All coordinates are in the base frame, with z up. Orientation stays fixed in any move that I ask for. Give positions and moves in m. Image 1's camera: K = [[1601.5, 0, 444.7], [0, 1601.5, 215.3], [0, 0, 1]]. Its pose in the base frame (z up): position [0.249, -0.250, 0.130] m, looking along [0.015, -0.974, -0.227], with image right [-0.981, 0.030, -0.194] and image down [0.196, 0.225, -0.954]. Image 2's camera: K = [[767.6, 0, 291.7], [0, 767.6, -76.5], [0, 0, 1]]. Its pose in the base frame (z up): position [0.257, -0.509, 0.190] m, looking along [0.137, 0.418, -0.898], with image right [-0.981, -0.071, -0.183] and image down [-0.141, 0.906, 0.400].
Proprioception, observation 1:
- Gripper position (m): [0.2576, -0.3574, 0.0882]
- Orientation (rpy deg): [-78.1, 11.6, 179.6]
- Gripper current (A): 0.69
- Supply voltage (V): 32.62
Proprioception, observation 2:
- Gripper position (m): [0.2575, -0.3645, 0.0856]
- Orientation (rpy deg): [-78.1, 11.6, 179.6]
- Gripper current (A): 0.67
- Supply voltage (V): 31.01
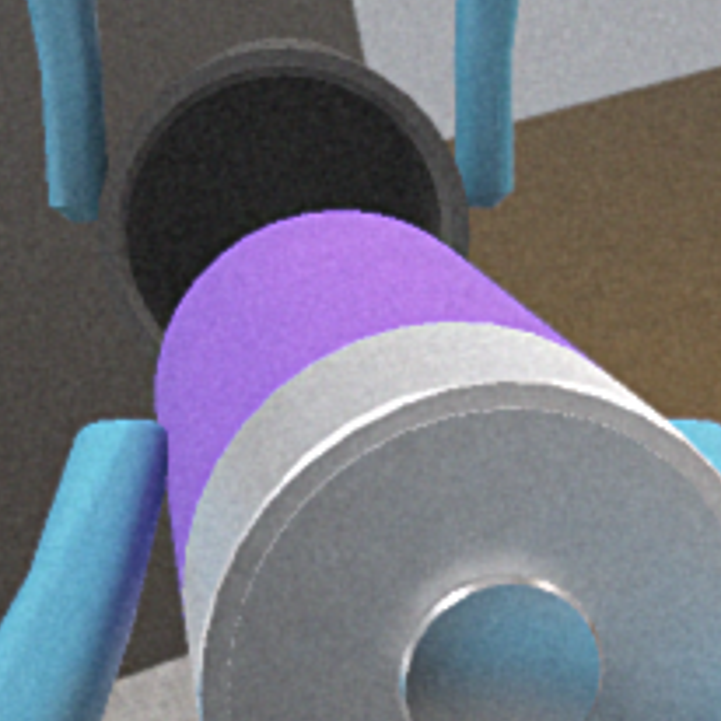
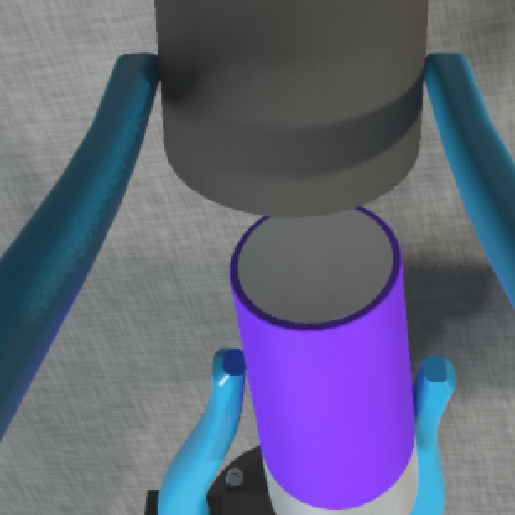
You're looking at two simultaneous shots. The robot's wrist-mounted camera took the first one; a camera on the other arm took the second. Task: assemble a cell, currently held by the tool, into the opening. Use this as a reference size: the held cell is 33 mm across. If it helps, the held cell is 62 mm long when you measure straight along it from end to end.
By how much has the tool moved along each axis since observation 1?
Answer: [-0.0001, -0.0071, -0.0026]
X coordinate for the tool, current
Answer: 0.2575 m
